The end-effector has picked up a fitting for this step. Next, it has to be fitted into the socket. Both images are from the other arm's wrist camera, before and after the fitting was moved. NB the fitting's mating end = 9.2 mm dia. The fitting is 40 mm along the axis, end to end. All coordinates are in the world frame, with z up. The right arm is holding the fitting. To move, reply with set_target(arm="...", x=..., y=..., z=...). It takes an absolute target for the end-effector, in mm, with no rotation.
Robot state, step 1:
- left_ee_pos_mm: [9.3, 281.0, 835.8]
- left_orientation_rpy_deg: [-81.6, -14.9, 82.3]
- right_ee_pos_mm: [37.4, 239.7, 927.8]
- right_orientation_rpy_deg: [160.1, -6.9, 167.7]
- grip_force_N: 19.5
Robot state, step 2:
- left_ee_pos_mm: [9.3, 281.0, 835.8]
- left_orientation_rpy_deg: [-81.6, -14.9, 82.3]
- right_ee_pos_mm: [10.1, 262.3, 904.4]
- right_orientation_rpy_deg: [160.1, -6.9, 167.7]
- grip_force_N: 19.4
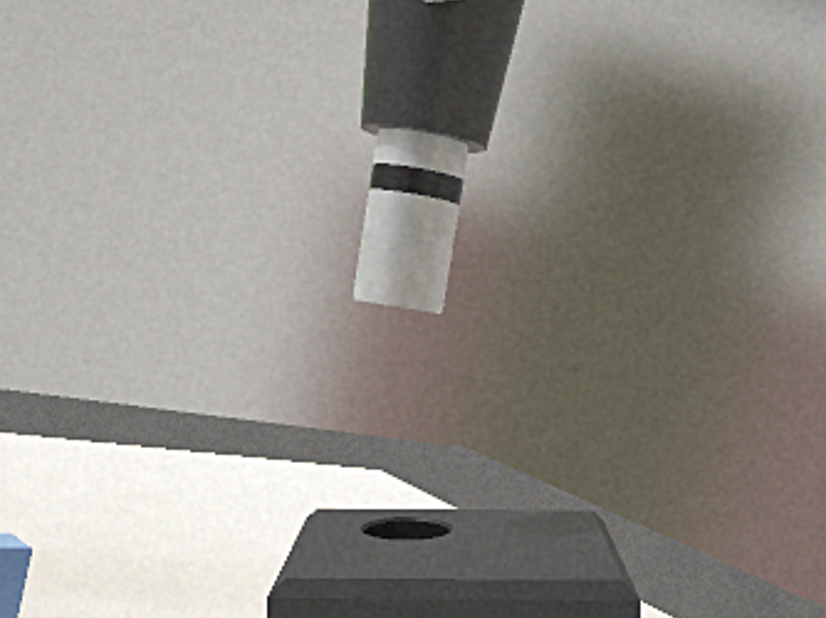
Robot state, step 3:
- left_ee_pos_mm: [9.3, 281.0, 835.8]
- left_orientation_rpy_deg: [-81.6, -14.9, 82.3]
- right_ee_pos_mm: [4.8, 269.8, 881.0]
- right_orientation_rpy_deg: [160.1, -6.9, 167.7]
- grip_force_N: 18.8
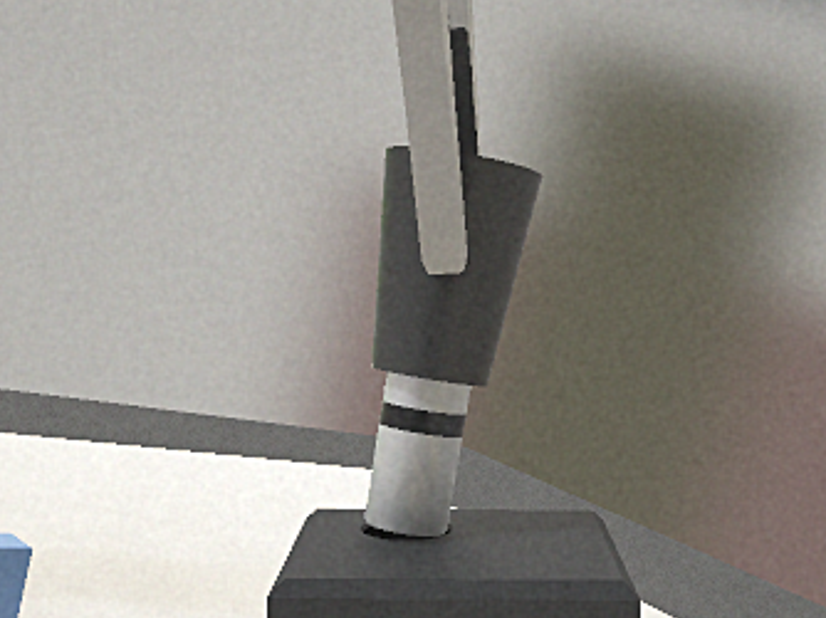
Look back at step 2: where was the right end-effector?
[10.1, 262.3, 904.4]

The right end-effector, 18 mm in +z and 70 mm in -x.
set_target(arm="right", x=-65.2, y=269.8, z=899.0)
